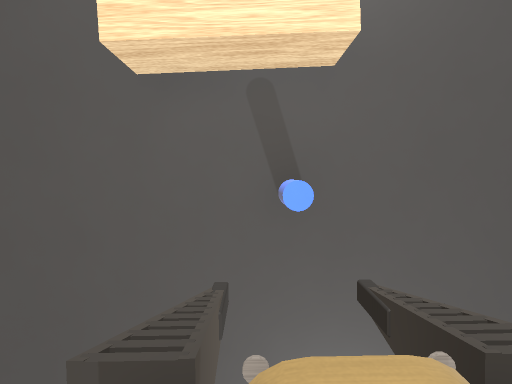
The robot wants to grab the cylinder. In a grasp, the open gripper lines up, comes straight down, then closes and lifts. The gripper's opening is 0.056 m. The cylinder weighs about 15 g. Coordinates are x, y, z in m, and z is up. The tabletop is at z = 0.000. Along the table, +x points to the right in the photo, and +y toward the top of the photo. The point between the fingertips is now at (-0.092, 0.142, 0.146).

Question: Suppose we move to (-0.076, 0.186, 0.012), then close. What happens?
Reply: It's held firmly, and lifts cleanly.

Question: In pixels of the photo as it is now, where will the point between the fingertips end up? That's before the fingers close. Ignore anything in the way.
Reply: (293, 183)
